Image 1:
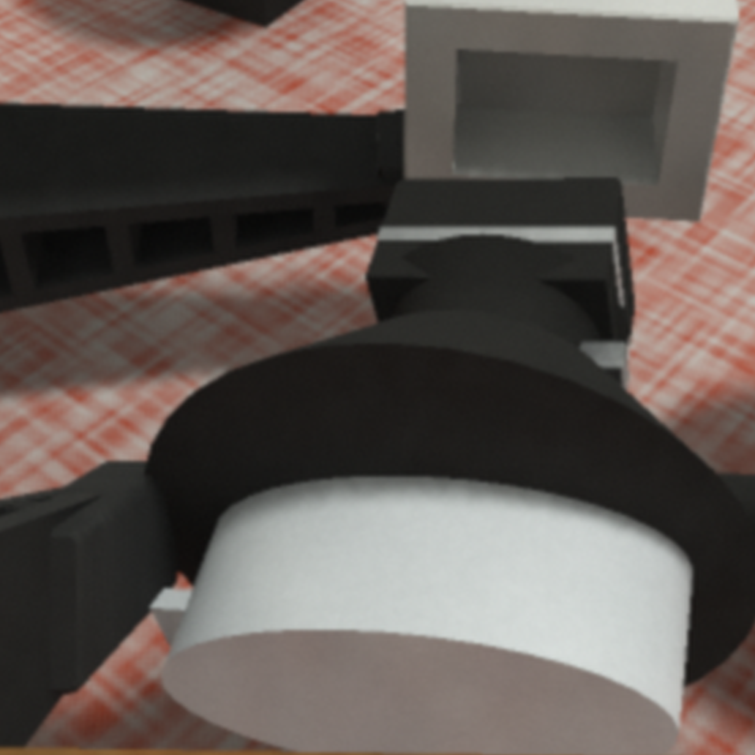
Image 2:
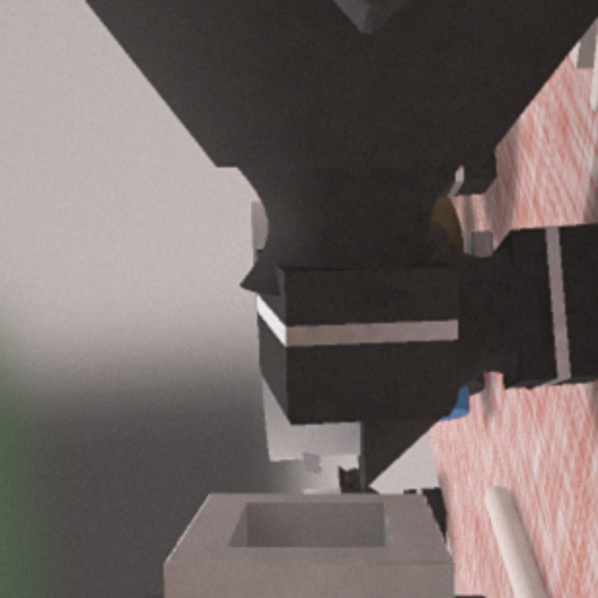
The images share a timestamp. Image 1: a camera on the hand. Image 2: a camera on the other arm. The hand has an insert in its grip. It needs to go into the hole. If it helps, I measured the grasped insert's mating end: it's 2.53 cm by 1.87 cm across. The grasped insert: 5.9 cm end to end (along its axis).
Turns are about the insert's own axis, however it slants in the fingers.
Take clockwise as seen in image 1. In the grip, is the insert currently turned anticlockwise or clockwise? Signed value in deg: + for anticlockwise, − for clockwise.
8
